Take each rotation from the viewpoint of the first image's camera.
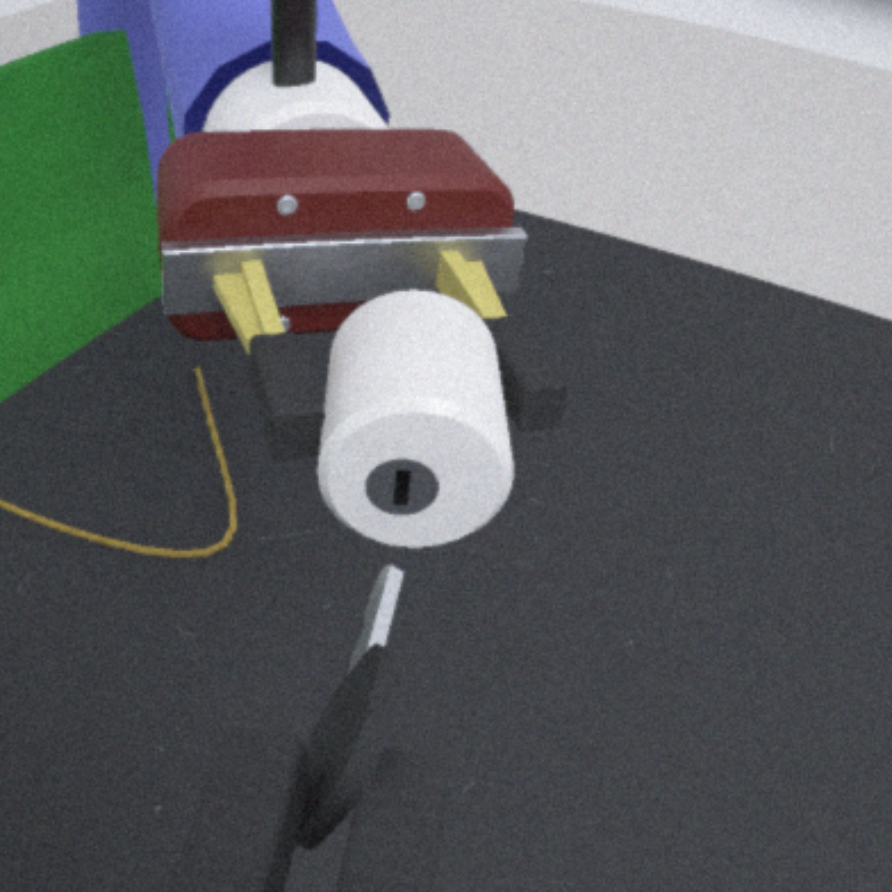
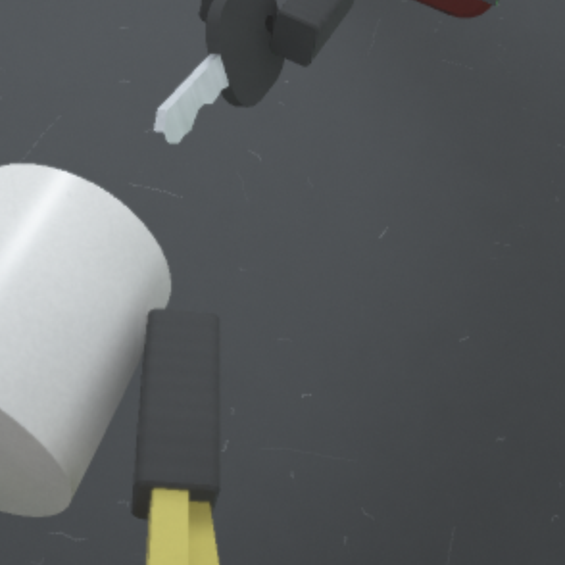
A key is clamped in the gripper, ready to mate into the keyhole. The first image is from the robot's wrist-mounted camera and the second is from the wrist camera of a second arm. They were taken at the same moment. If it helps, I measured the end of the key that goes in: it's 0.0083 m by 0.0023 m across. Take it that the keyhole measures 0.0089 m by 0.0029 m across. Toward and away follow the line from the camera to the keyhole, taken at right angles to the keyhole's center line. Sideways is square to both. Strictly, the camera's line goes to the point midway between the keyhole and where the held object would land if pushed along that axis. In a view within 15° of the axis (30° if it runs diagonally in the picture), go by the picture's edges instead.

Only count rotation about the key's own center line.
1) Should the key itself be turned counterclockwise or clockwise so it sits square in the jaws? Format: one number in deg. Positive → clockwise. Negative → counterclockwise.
-27

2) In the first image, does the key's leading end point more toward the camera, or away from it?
Away

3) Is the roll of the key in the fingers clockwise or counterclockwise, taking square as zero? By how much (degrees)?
27° clockwise
